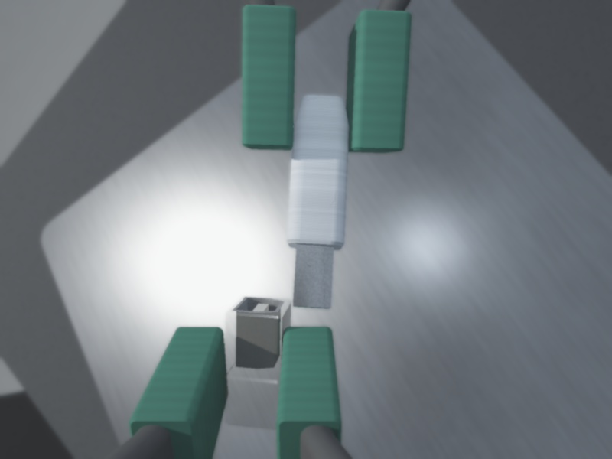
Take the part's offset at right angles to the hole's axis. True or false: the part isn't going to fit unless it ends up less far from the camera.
False
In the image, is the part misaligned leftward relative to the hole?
No
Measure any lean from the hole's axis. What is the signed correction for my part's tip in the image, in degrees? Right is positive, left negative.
2°
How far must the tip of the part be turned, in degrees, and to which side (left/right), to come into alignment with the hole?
2 degrees, right
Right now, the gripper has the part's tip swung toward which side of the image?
Left
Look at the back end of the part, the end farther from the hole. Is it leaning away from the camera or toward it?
Away
